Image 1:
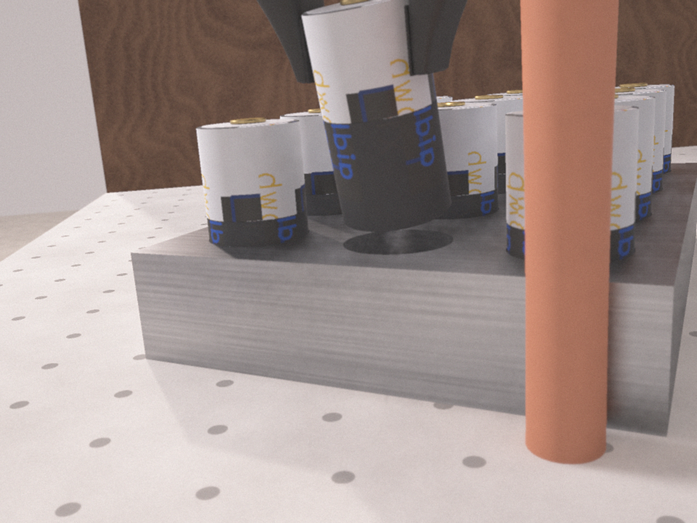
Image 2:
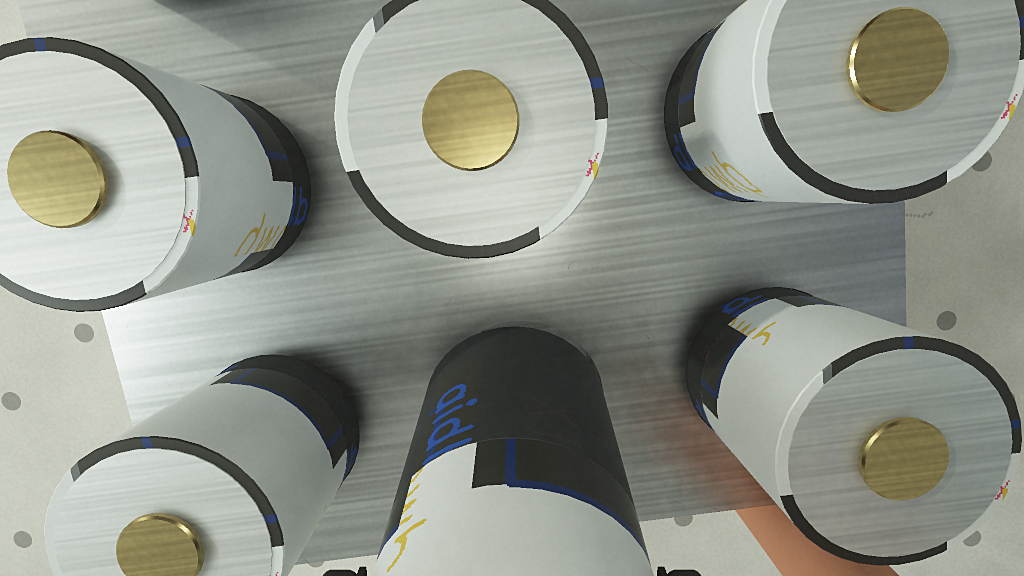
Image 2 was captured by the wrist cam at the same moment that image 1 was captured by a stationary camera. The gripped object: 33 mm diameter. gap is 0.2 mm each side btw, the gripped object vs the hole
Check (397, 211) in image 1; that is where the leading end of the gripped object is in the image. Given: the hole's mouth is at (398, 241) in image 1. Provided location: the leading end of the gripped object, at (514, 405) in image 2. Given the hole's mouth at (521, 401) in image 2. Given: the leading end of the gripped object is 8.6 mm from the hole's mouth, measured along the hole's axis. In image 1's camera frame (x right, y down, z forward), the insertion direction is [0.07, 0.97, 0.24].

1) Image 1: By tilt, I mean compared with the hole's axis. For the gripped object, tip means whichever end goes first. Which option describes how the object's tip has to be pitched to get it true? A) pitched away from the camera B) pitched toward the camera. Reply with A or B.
B
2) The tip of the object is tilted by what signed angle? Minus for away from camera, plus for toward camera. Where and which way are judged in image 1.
-9°
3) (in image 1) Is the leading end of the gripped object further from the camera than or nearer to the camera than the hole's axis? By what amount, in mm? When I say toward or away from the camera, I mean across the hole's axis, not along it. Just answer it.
2.9 mm further
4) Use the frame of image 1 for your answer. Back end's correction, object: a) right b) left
a
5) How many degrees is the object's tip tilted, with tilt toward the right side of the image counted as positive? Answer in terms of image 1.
6°
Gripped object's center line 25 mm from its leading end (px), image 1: (383, 131)
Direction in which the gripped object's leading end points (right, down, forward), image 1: [0.19, 0.90, 0.39]
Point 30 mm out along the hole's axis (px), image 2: (525, 477)
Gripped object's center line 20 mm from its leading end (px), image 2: (514, 479)
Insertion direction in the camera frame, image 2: [0.00, -0.17, 0.99]
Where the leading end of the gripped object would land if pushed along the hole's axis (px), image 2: (514, 389)
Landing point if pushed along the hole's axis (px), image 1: (398, 239)
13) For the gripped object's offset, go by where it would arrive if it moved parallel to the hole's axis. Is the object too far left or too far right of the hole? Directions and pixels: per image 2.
left
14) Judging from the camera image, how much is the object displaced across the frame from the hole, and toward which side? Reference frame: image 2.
1.3 mm toward the left
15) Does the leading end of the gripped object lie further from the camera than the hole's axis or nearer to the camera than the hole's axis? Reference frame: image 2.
Nearer
